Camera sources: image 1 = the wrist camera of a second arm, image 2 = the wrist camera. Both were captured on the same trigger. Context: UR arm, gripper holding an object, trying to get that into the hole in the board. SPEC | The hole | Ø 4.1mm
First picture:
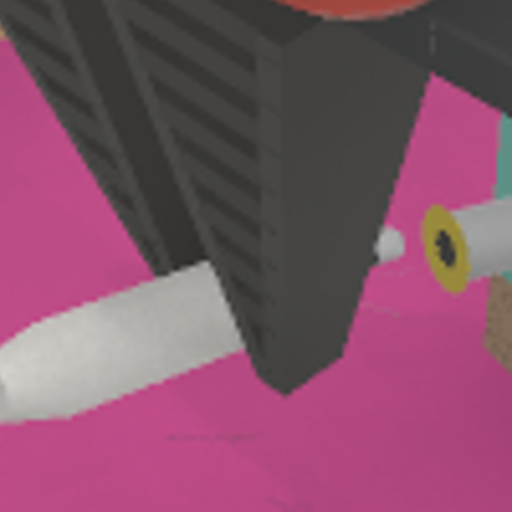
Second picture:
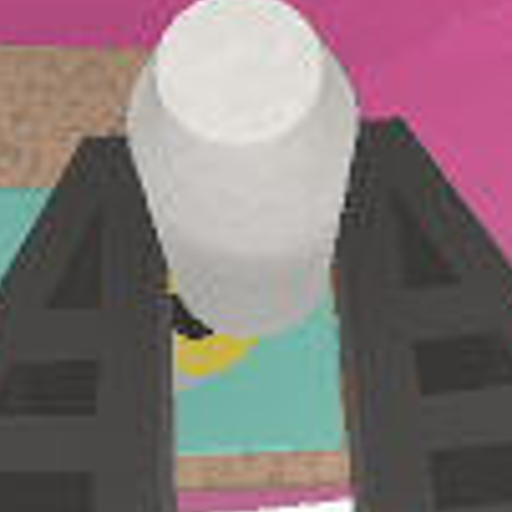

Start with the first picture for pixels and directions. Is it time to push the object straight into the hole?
No. Tilt the object's tail end 6° up in the image and 11° farther from the camera, pivoting on its leading end. Shift the object 0.002 m down in the image and 0.003 m closer to the camera. Then slide it straight in.
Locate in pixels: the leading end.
(396, 240)
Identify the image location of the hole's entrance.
(446, 249)
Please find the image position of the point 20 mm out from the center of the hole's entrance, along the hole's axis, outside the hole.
(278, 290)
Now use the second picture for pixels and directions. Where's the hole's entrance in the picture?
(194, 312)
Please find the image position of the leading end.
(252, 301)
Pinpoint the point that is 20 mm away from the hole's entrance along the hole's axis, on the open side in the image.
(246, 246)
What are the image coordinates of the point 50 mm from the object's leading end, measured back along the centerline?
(239, 80)
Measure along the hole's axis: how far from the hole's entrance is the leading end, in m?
0.004 m
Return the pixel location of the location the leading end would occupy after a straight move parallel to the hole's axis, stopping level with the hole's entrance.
(242, 312)
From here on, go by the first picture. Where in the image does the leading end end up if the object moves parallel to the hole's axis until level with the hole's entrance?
(429, 232)
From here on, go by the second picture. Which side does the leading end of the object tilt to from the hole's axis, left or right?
right
